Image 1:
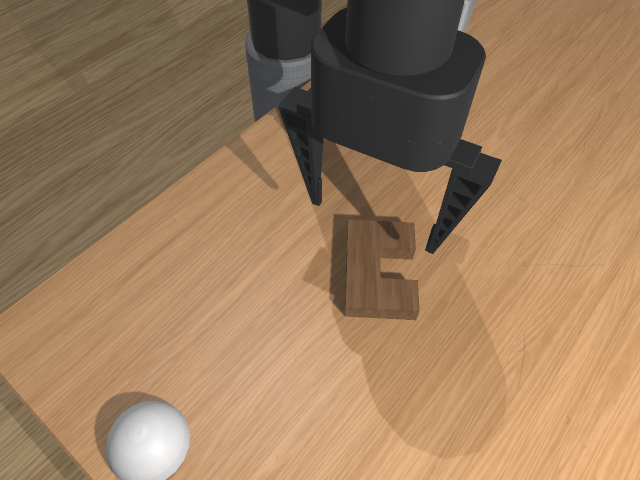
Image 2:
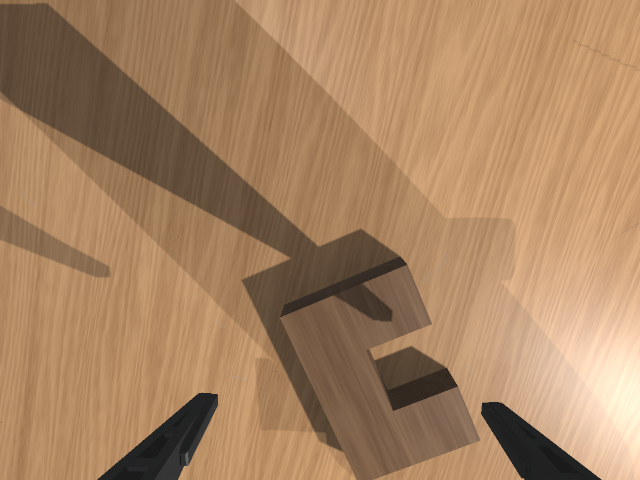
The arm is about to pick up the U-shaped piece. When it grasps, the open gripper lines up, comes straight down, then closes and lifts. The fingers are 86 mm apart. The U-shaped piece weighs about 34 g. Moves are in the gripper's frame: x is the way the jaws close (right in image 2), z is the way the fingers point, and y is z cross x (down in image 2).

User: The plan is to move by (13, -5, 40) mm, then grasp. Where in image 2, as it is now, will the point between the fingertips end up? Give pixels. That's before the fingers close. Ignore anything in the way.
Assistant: (374, 339)

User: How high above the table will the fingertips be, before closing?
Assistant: 5 mm

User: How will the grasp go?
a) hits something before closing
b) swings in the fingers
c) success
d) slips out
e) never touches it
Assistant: c

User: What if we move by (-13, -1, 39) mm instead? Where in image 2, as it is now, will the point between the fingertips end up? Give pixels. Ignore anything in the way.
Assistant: (315, 348)
